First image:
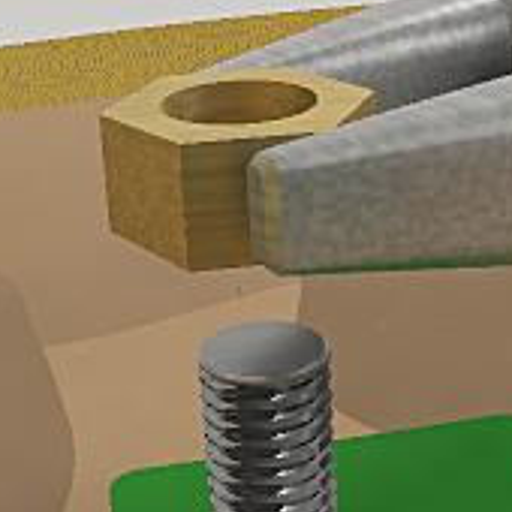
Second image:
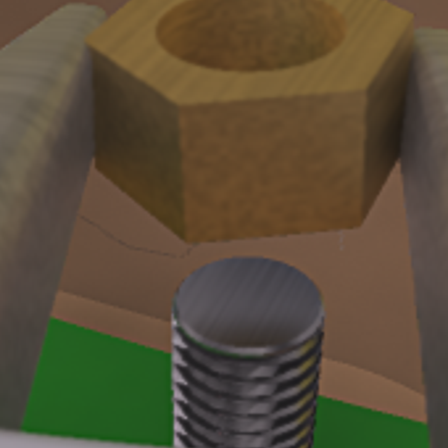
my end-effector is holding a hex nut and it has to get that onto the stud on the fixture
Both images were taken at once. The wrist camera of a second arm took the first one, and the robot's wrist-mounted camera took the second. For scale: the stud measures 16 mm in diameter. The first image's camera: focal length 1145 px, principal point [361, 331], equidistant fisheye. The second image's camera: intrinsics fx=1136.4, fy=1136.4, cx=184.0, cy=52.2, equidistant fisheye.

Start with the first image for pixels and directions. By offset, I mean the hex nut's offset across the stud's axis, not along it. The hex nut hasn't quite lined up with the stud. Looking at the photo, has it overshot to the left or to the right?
It has overshot to the left.

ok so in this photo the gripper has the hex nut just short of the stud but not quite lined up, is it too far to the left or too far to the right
too far to the left

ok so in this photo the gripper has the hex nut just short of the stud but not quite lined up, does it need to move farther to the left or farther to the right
farther to the right

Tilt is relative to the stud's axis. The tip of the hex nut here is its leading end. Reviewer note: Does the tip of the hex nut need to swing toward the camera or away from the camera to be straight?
The tip needs to swing 2° toward the camera.

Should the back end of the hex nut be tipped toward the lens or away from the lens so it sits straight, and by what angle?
Away from the lens, 2°

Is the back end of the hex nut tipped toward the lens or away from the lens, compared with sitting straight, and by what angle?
Toward the lens, 2°
